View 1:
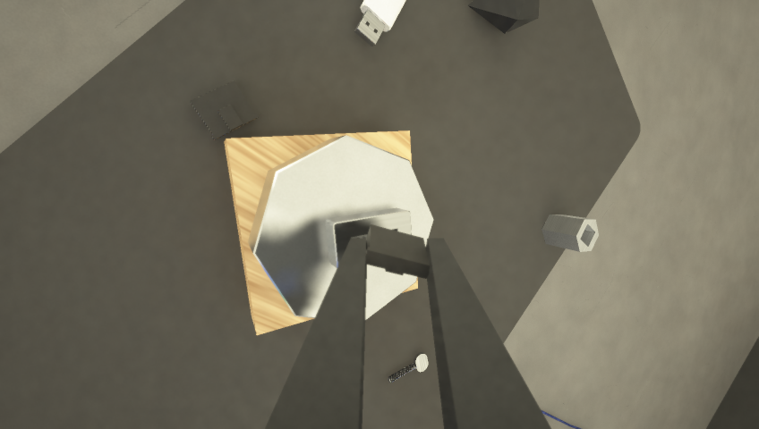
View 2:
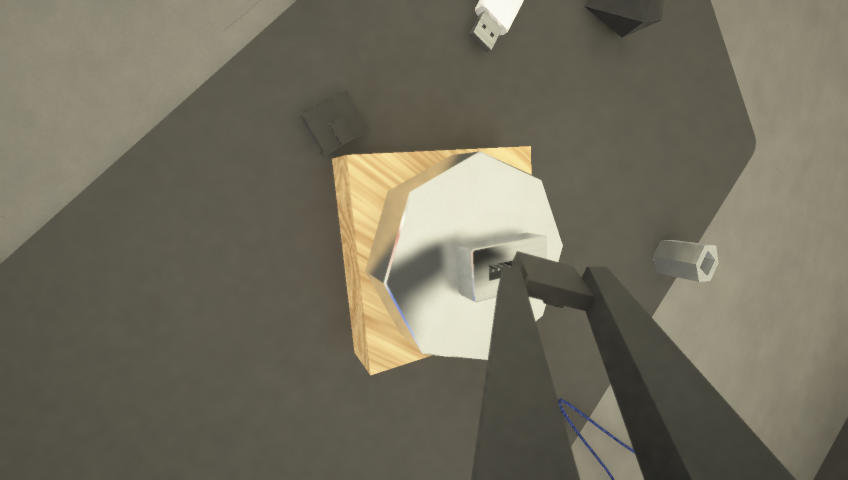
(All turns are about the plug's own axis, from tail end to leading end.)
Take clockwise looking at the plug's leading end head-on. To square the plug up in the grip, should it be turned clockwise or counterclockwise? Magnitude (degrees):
17° clockwise
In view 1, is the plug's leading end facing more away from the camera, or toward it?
Away
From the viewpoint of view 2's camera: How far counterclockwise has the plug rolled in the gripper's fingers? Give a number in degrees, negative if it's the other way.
-17
